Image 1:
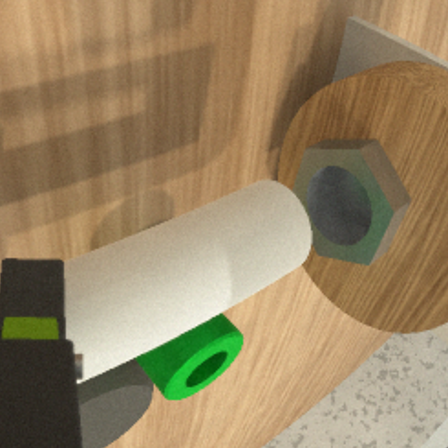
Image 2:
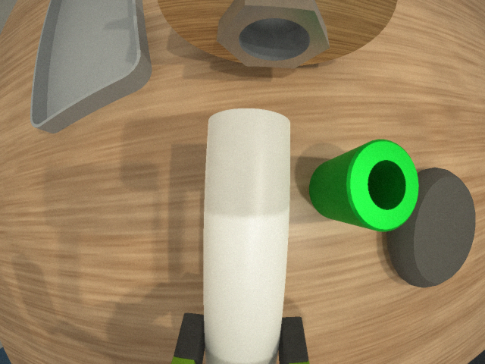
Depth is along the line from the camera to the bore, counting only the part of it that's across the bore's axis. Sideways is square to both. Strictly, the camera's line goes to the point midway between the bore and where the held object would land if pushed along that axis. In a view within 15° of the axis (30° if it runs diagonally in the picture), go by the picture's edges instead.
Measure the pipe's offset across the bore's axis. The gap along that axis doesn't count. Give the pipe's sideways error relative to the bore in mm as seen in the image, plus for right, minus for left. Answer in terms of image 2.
-10.4 mm
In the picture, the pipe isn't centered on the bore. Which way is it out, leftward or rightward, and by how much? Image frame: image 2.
Leftward, 10.4 mm
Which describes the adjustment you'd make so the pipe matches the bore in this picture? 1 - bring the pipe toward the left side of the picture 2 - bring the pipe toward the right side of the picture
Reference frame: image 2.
2
